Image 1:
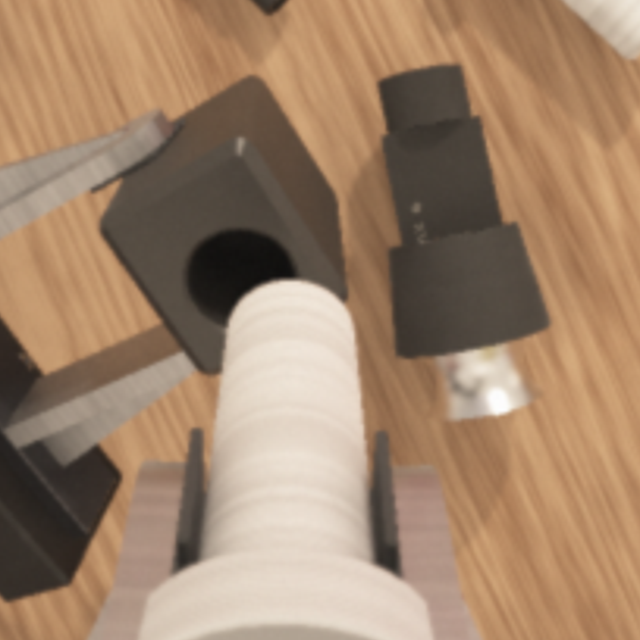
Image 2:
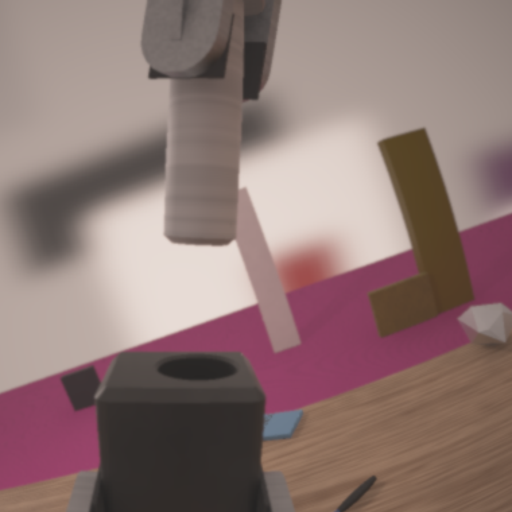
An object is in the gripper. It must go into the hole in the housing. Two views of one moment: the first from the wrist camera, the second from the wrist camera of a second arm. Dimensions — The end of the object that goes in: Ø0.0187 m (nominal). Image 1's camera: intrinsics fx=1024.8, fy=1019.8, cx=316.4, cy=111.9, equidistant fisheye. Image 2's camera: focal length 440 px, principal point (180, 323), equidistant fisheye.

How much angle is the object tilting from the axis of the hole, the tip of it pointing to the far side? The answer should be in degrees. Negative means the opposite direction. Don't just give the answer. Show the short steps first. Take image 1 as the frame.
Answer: If it were straight, the object would be seen about 26° from end-on
It's seen about 29° from end-on
Its tail end leans 29 - 26 = 3° to the far side, so its tip points to the near side
Answer: -3

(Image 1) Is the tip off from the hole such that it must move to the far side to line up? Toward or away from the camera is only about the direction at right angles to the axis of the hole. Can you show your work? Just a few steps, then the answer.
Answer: Image 1: tip at (290, 330), hole at (240, 282)
Image 2: tip at (199, 243), hole at (197, 365)
Let g be the gap along the axis, d the offset away from image 1's camera, and s the offset to the right in image 1
s ≈ 8.8 mm
In image 1 it looks 6.1 mm out along the axis: 0.4 g + 0.92 d - 0.06 s = 6.1
In image 2 it looks 31.2 mm out along the axis: 0.95 g - 0.17 d + 0.26 s = 31.2
Solving: g = 29.4 mm, d = -5.6 mm
Answer: yes
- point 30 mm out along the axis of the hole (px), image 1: (230, 360)
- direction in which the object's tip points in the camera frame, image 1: [-0.01, -0.28, 0.96]
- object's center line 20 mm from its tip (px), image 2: (202, 166)
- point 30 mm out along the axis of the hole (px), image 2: (198, 243)
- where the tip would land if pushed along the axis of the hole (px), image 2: (198, 354)
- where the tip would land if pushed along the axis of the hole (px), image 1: (292, 258)
